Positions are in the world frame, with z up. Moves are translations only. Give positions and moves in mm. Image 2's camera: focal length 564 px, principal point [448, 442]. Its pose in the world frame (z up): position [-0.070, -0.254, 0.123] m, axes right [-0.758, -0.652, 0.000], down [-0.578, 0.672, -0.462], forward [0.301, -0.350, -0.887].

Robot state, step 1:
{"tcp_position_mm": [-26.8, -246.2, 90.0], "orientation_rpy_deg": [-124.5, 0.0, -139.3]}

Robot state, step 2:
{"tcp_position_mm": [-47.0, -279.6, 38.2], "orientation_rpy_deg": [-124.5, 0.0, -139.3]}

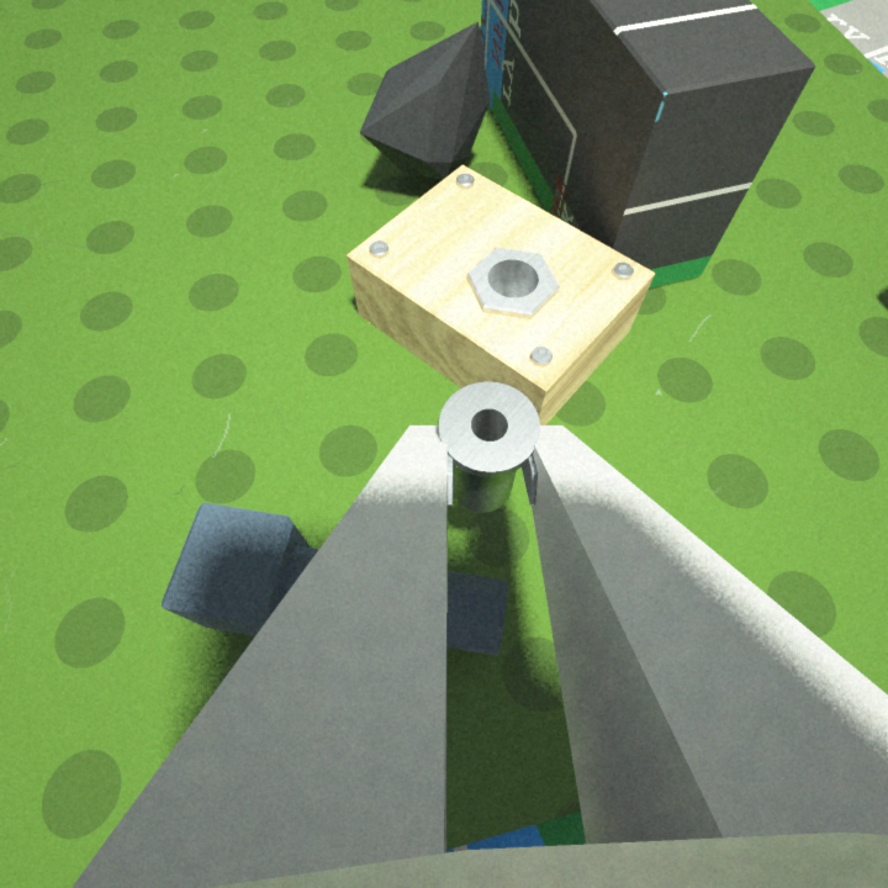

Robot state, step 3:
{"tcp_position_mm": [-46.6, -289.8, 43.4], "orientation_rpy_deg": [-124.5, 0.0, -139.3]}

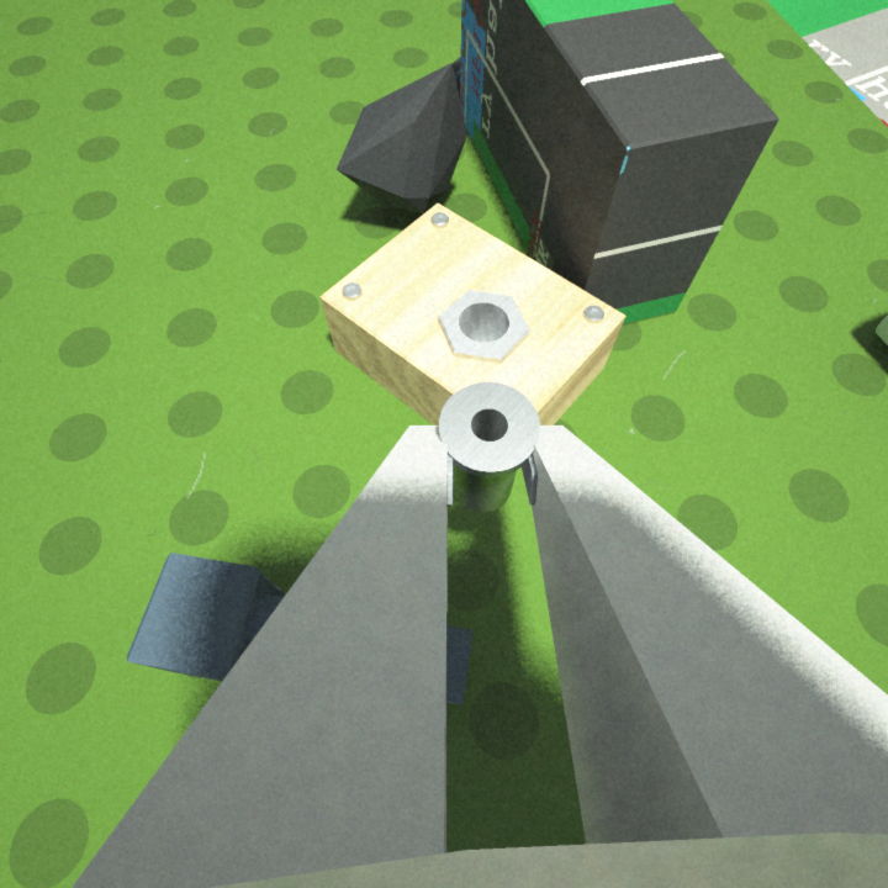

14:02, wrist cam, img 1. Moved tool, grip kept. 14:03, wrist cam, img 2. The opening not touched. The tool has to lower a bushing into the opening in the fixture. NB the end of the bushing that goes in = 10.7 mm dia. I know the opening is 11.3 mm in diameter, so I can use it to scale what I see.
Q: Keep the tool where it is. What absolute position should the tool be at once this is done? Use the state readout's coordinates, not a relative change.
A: [-46.6, -289.8, 43.4]

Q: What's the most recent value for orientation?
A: [-124.5, 0.0, -139.3]

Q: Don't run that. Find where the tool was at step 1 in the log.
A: [-26.8, -246.2, 90.0]

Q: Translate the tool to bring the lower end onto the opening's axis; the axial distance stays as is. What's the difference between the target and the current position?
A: [25.9, -33.0, 0.0]
